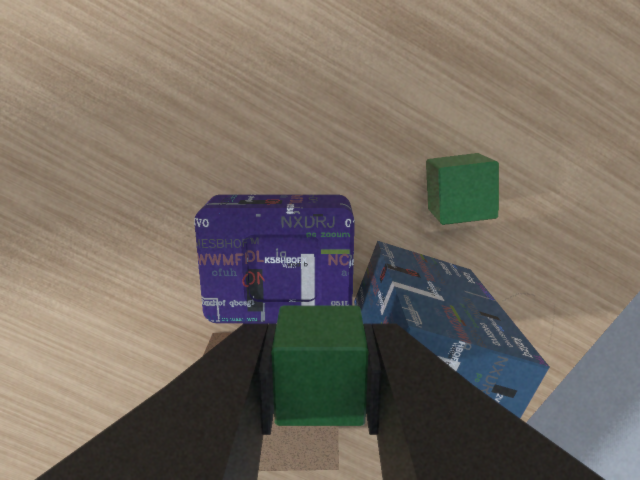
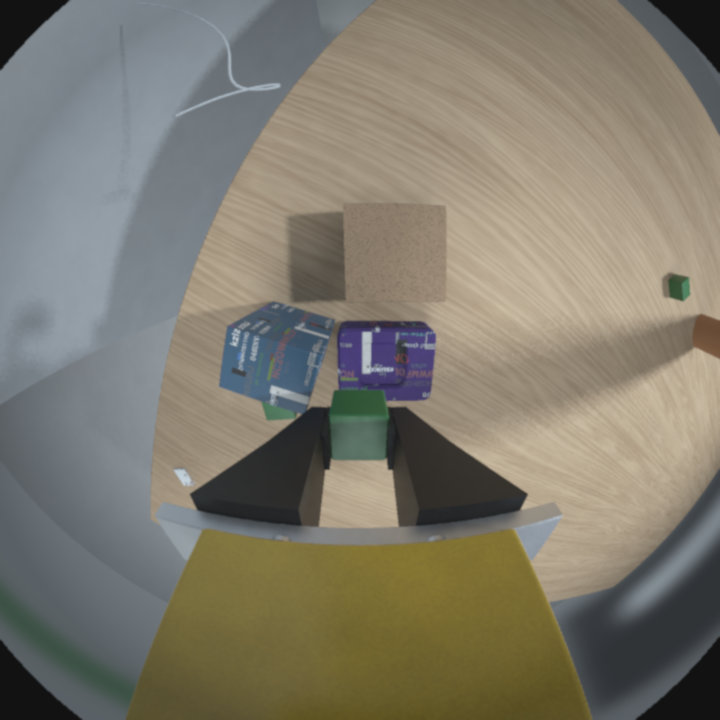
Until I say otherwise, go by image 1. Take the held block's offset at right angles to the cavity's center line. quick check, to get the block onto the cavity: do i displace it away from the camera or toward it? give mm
away from the camera, 3.0 mm

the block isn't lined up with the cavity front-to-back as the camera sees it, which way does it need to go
back, away from the camera

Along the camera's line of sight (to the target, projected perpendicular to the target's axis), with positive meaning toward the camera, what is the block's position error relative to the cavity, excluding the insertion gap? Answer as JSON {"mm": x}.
{"mm": 3.0}

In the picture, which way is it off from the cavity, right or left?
right

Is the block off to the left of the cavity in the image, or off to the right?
It's off to the right.
